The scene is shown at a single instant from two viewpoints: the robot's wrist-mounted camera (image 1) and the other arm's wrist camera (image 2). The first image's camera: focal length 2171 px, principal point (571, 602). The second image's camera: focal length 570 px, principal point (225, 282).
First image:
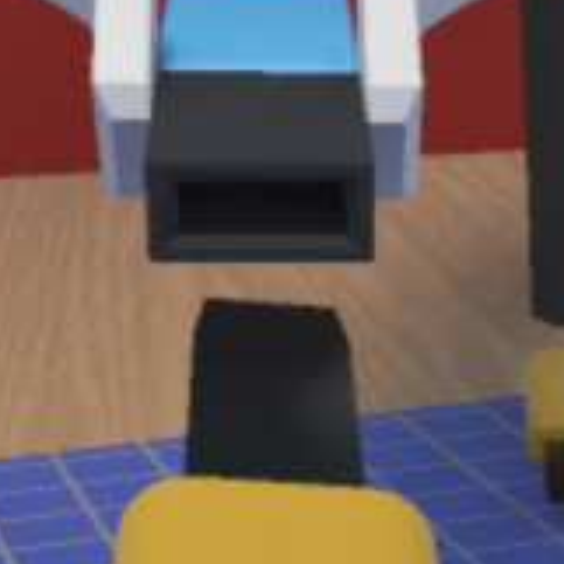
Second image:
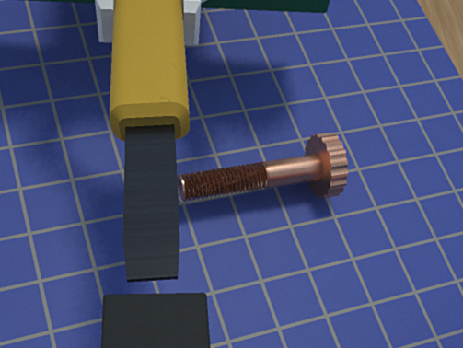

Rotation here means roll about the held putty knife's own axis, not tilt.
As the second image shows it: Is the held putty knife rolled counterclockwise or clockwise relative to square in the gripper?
Counterclockwise
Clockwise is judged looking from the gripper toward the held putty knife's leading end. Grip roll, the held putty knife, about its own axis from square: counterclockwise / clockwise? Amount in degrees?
Clockwise, 5°
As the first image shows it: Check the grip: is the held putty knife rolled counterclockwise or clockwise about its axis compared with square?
Clockwise
